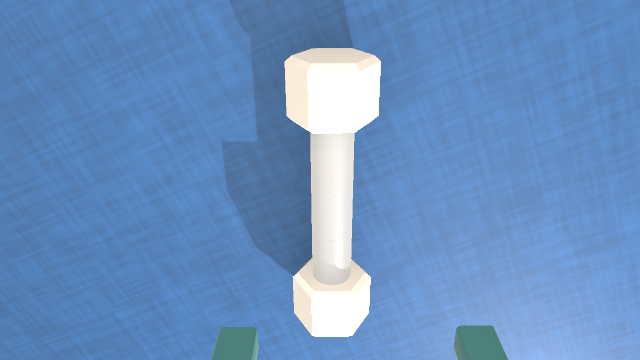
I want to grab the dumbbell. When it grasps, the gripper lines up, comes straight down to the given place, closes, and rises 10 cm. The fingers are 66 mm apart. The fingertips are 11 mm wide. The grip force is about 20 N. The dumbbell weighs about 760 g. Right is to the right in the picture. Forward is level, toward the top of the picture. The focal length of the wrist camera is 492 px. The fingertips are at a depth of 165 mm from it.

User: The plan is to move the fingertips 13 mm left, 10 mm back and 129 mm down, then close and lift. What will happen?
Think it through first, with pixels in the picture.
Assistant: Open fingertips: (263, 189) and (376, 188)
Their height above the table: 19 mm
Way in: clear.
The fingers overlap it by 14 mm from their tips.
Width at the pads: 23 mm
Once gripped, the pads press on it head-on.
Weight: about 760 g
Center of mass: (332, 202), 8 mm horizontally from the middle of where it's gripped
The pads can hold that.
Answer: It's held firmly, and lifts cleanly.

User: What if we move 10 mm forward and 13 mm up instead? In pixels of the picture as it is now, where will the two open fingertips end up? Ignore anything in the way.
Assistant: (250, 345) and (469, 344)

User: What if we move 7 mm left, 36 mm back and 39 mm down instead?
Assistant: (256, 335) and (406, 334)

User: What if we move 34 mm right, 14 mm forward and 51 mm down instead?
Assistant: (351, 223) and (510, 222)
